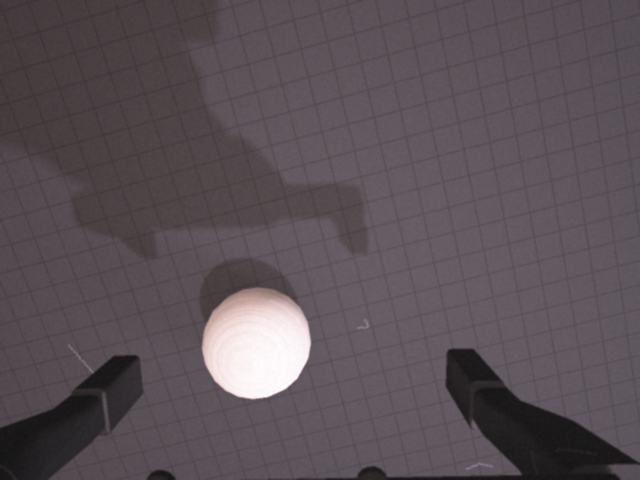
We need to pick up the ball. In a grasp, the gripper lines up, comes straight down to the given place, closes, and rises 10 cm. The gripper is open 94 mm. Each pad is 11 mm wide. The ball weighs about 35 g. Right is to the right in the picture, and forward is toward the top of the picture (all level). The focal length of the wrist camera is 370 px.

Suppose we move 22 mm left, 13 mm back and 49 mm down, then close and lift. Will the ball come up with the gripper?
Yes.

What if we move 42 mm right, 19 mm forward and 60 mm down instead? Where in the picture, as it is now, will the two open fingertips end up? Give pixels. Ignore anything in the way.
[293, 269] and [496, 264]

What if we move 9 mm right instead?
[172, 374] and [476, 368]
